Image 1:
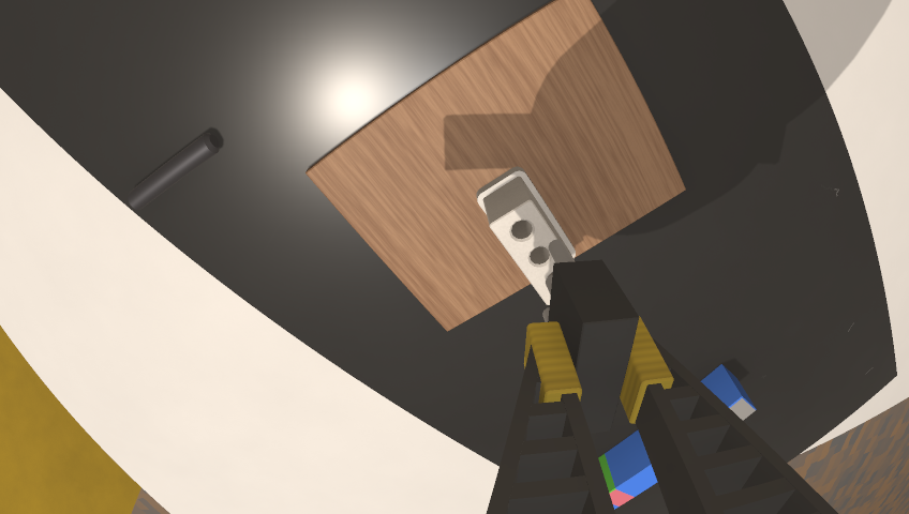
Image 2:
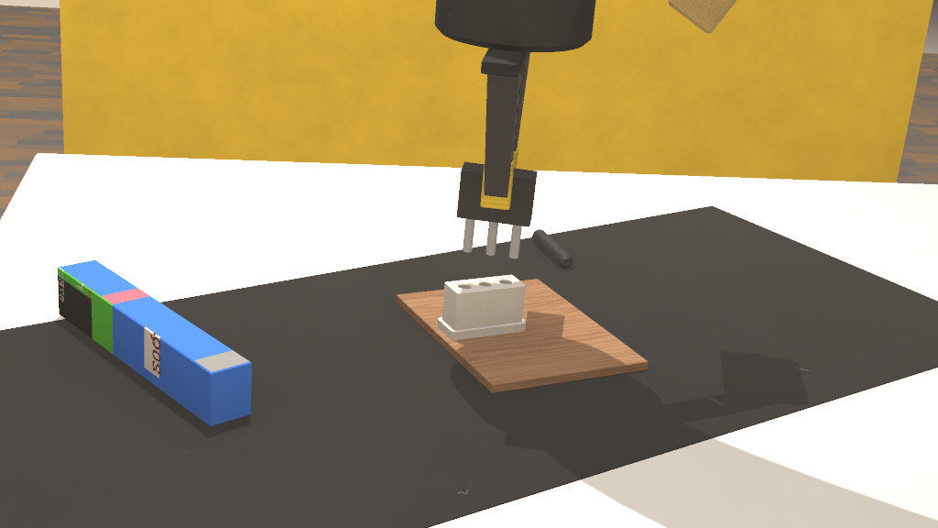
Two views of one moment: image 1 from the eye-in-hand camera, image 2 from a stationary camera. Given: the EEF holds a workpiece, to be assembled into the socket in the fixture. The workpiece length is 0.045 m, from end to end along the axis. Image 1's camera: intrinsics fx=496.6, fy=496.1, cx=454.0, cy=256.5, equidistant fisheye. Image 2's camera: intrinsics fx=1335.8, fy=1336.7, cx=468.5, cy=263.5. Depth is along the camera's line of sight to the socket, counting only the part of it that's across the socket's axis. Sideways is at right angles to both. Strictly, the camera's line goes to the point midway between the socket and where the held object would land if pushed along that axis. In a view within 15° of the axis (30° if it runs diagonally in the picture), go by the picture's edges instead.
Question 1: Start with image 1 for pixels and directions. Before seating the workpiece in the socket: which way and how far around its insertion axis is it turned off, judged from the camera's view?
clockwise 33°
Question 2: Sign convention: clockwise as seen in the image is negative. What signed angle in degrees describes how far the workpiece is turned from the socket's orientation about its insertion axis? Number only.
-33
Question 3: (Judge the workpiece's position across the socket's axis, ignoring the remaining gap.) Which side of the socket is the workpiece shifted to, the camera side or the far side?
The camera side, 0.9 mm.
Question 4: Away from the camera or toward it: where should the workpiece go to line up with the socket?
Away from it
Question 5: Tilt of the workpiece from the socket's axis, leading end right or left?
Left
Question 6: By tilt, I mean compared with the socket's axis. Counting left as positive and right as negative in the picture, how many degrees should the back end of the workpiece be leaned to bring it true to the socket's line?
2°
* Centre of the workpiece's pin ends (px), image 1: (552, 281)
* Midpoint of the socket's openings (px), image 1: (540, 256)
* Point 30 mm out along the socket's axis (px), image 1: (560, 310)
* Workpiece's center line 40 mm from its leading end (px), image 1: (592, 369)
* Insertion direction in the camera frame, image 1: [-0.05, -0.51, 0.86]
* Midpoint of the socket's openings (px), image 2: (485, 283)
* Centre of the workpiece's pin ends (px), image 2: (490, 253)
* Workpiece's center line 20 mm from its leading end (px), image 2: (494, 217)
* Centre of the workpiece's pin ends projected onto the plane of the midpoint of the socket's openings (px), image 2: (487, 284)
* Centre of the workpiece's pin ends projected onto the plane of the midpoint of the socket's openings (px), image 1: (542, 253)
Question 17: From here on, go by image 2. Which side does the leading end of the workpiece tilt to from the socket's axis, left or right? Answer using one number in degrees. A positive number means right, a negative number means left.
-1
